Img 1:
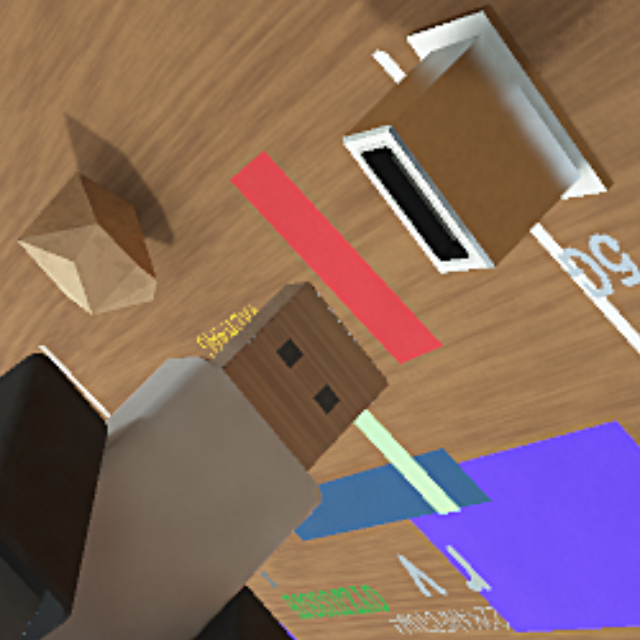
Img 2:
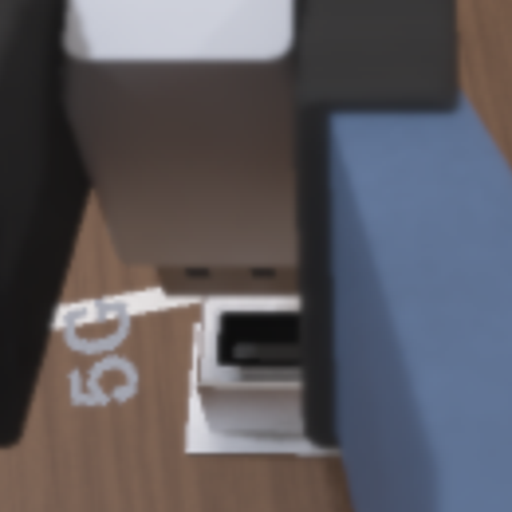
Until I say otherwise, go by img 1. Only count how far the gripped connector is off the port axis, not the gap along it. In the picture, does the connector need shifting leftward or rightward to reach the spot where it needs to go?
It needs shifting leftward.
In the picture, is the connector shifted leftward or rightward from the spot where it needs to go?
It's shifted rightward.
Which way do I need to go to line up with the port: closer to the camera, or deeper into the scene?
Closer to the camera.
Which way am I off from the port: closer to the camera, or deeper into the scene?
Deeper into the scene.
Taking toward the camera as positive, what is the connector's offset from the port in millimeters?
-2.0 mm
